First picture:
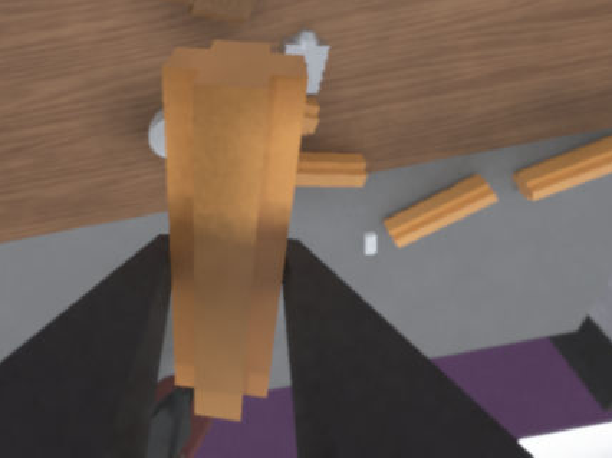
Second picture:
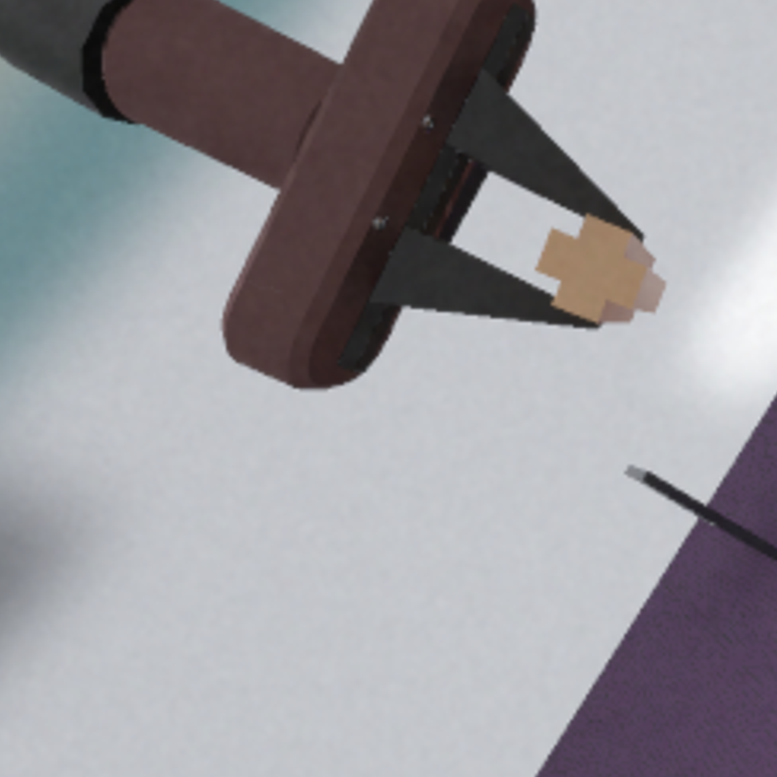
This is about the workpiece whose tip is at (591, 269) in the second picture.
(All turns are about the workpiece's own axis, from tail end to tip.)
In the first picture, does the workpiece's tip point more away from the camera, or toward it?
away

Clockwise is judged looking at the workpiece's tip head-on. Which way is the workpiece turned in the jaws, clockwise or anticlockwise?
anticlockwise

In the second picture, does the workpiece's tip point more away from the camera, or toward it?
toward

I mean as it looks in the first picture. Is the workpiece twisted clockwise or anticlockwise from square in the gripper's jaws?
clockwise
